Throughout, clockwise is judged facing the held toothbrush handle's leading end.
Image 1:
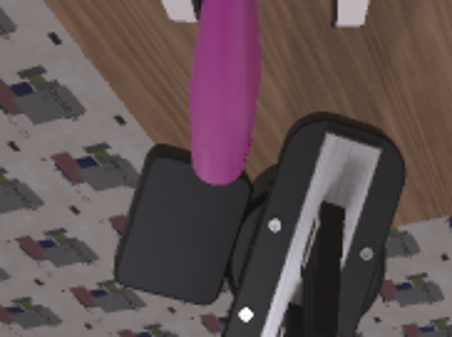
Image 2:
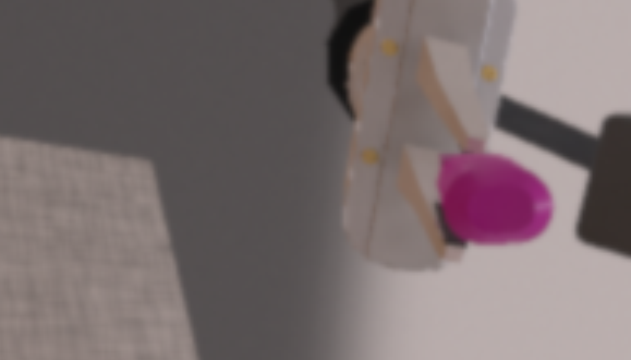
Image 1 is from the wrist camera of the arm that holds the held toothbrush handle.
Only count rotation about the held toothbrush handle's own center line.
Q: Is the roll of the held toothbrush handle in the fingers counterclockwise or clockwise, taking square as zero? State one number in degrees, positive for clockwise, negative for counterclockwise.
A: -15

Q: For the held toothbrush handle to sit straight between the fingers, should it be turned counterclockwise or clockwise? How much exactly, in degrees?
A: 15° clockwise
